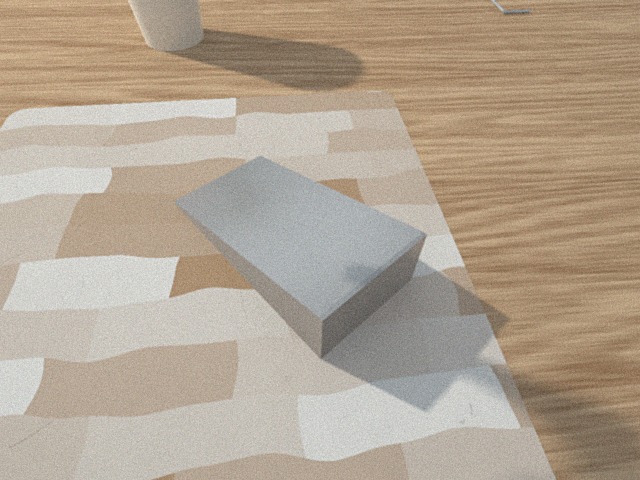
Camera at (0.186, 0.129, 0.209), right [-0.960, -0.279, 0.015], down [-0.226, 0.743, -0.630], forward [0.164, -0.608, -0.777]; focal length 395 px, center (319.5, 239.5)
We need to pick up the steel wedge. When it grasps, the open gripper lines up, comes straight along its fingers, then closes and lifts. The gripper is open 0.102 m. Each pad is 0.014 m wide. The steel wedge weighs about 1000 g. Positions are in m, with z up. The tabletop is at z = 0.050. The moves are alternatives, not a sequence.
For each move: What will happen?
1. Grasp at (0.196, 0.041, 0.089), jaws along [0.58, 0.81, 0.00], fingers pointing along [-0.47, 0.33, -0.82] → The fingers miss it, and close on air.
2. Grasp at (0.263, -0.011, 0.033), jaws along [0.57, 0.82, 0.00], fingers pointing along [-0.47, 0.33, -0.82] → A finger hits the table on the way in.
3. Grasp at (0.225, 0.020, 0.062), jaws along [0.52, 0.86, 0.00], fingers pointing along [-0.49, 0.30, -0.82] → It's held firmly, and lifts cleanly.
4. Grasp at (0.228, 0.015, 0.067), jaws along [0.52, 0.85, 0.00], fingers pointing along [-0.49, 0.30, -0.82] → It's held firmly, and lifts cleanly.
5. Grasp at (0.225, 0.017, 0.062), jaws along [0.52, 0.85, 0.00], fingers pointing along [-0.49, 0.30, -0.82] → It's held firmly, and lifts cleanly.
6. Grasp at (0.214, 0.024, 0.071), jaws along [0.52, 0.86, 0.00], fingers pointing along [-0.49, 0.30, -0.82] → It's held firmly, and lifts cleanly.
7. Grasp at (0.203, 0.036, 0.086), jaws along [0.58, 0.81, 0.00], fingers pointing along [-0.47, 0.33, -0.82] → The fingers miss it, and close on air.
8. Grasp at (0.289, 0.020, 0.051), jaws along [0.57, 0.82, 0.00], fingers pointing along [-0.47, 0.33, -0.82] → A finger hits the steel wedge on the way in.
